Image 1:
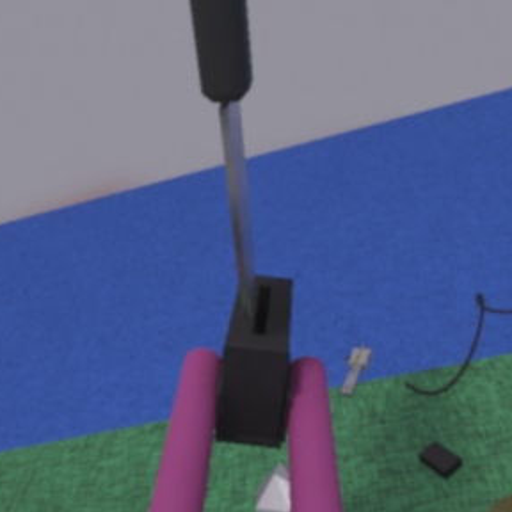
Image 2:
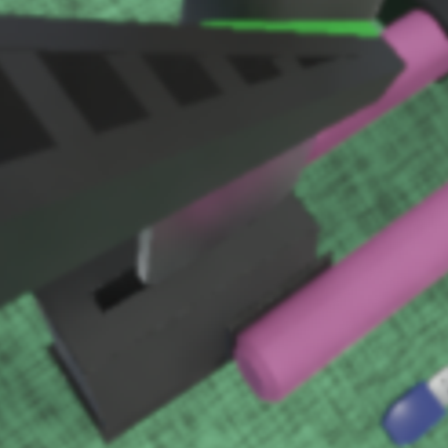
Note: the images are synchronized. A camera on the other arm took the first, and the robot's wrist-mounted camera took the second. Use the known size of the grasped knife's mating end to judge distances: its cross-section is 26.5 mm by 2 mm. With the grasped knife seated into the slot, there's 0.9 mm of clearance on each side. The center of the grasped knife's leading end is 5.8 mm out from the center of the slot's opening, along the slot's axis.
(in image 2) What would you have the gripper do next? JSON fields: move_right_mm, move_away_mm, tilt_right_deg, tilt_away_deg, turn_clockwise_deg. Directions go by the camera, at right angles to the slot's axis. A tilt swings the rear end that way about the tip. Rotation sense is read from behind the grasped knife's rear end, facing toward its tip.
{"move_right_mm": -5.8, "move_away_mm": 1.5, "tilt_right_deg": -5, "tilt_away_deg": 7, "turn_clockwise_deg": 2}
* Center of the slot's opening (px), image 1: (262, 307)
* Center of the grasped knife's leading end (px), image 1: (250, 297)
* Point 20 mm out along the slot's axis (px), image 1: (268, 247)
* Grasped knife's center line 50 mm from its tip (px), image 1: (231, 117)
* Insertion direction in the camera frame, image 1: [-0.09, 0.83, 0.55]
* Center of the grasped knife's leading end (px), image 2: (214, 242)
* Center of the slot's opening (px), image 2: (177, 253)
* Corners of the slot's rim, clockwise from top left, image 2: (90, 293), (247, 198), (260, 216), (102, 312)
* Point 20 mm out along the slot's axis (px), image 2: (169, 202)
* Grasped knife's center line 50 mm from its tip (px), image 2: (247, 129)
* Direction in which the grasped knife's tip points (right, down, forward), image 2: [-0.28, 0.41, 0.87]
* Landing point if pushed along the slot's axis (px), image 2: (216, 256)
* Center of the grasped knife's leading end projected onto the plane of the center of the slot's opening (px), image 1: (248, 314)
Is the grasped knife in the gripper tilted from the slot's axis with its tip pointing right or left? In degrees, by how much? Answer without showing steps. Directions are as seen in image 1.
Right, 9°
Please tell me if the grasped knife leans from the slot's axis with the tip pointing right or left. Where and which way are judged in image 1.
Right
